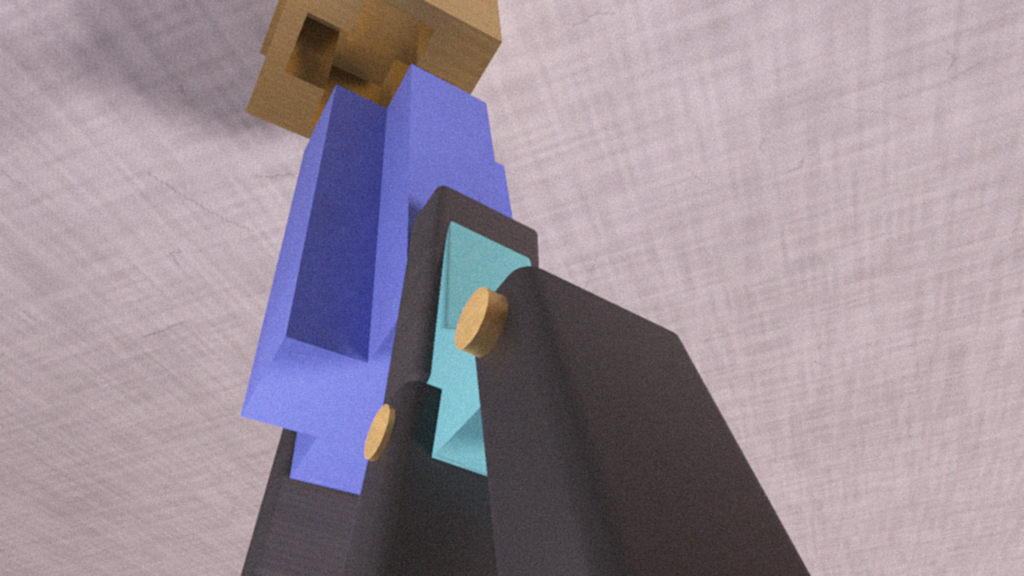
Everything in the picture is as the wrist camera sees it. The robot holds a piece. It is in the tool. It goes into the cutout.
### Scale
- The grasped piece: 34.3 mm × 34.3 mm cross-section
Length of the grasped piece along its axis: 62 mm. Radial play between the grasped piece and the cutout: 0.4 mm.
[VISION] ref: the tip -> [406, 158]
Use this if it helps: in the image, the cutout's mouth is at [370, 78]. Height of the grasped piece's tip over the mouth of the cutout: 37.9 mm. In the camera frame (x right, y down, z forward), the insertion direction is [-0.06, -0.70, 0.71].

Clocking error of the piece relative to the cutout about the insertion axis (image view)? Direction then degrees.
CW 2 deg

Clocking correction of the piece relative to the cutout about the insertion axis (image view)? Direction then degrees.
CCW 2 deg

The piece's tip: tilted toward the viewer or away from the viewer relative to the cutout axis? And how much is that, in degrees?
4° away

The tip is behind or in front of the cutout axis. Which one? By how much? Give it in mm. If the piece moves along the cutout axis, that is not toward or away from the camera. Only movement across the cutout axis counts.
5.8 mm in front

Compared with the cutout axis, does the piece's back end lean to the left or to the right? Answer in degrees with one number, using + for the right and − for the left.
1

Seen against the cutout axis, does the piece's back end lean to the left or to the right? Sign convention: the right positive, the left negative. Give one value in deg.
1
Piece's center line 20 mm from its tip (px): [404, 220]
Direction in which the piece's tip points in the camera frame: [-0.10, -0.66, 0.75]
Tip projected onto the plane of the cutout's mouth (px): [413, 62]
